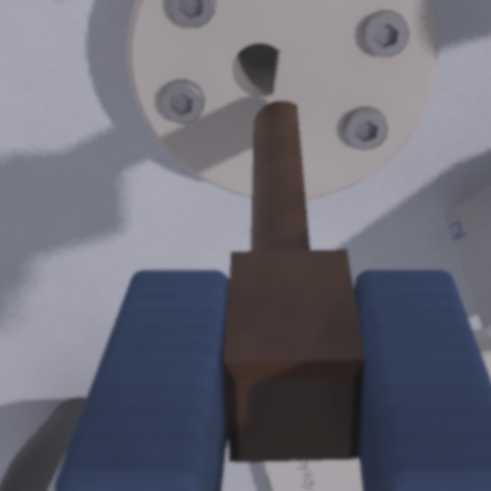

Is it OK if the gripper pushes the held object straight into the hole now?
Not yet. Tilt the held object's rear end 3° left and 3° closer to the camera, pivoting on its tip. Roll it 9° clockwise, as seen from its rear end. Shift the held object 4.0 mm left and 5.8 mm closer to the camera. Then push it straight in.
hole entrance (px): (259, 71)
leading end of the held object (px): (281, 126)
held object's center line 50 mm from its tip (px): (292, 359)
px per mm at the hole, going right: 6.6
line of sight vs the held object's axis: 26°
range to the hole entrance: 12.3 cm
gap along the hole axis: 6.8 mm
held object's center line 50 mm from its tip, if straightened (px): (269, 337)
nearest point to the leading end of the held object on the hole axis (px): (257, 86)
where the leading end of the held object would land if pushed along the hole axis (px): (282, 109)
